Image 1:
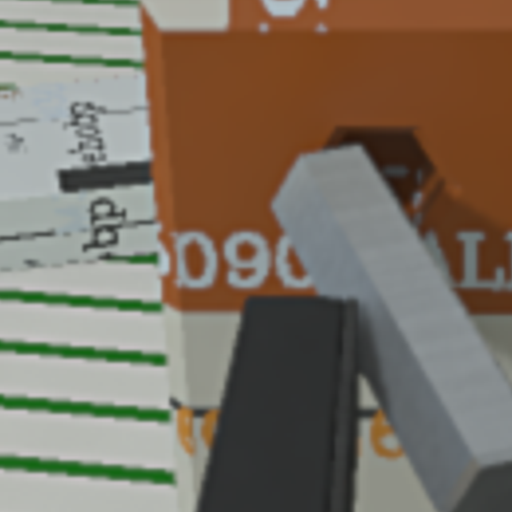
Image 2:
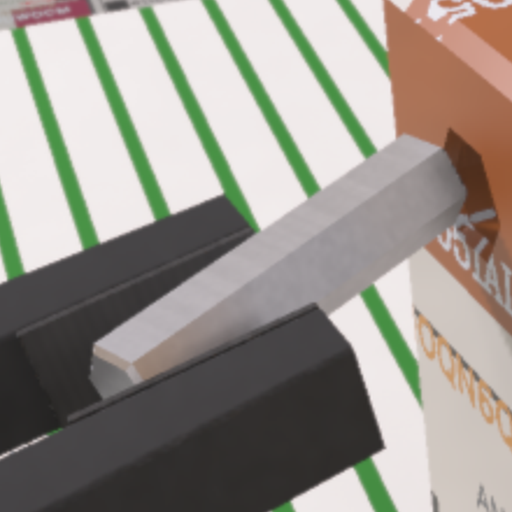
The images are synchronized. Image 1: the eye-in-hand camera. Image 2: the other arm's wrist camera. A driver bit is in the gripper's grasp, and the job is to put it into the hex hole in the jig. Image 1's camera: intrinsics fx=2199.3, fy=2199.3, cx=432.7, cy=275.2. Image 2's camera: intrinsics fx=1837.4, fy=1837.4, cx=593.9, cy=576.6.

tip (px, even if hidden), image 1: (327, 191)
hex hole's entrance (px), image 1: (380, 190)
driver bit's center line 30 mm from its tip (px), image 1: (460, 419)
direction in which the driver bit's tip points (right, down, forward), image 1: [-0.34, -0.55, 0.76]
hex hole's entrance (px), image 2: (468, 195)
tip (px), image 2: (433, 176)
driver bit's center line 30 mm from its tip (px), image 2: (201, 340)
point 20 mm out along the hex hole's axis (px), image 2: (270, 252)
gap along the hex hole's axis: 1.6 mm
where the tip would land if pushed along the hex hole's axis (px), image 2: (449, 171)
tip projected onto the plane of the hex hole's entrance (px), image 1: (329, 182)
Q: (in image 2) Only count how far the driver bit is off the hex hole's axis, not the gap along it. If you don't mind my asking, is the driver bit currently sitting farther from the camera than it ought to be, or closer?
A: farther
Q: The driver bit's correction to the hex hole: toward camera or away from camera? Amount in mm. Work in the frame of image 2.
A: Toward camera, 3.2 mm.
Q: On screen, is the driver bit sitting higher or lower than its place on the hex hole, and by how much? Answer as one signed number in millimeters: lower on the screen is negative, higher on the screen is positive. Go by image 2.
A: +2.6 mm
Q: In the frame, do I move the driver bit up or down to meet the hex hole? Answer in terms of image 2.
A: down
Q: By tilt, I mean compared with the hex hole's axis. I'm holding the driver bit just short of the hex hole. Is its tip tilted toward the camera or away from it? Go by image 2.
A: Away from the camera.
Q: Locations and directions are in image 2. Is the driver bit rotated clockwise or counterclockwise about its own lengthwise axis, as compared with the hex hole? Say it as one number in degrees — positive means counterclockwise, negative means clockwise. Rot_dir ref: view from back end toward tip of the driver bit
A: -1
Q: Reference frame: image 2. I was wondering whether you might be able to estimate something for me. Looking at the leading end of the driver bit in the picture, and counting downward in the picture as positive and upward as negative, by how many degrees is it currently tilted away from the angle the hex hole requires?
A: -16°
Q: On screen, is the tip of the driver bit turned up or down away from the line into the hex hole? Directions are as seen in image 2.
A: up
